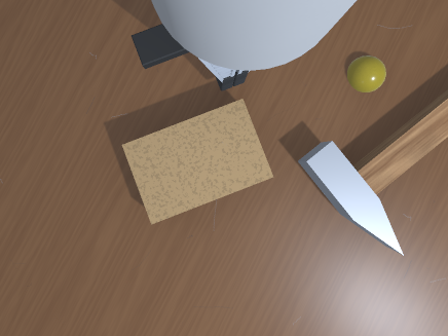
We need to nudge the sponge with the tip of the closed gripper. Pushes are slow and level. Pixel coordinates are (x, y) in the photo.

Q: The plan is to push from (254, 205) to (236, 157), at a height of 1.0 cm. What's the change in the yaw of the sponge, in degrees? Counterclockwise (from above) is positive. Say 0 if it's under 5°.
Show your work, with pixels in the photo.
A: In the photo, it goes mostly up.
The center of mass is at (198, 160).
The push's line passes right of the center of mass.
Pushing up, right of the center of mass, turns it counterclockwise.
Answer: 22
